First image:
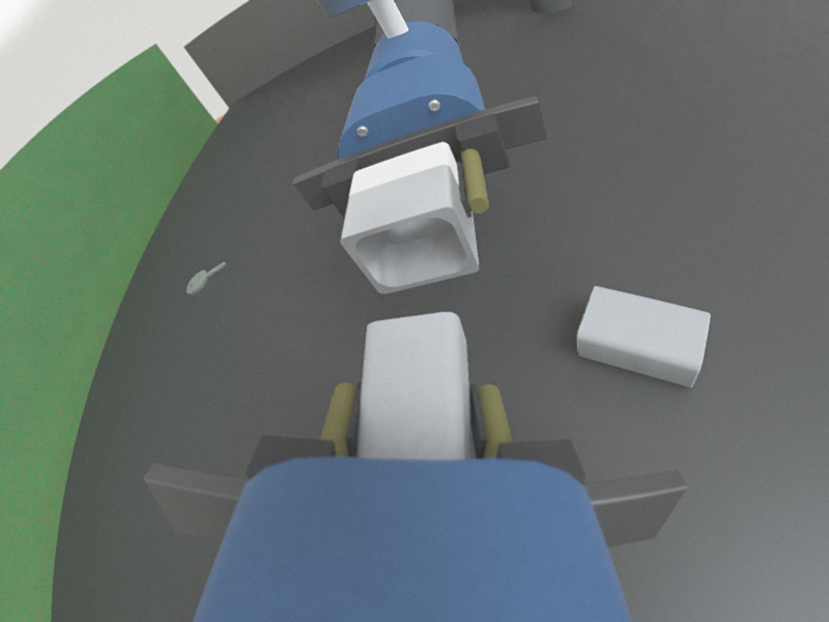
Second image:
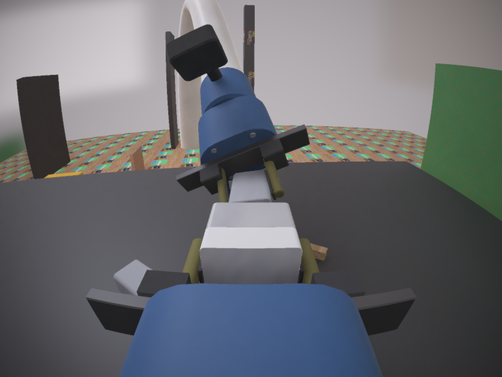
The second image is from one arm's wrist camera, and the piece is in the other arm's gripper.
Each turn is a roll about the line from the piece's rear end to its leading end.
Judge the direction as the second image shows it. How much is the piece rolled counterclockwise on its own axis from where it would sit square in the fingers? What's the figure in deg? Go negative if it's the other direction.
-14.9

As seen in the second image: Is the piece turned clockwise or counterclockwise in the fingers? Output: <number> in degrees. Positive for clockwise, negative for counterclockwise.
14.9

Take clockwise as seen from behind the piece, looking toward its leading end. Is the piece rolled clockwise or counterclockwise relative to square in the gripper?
Counterclockwise
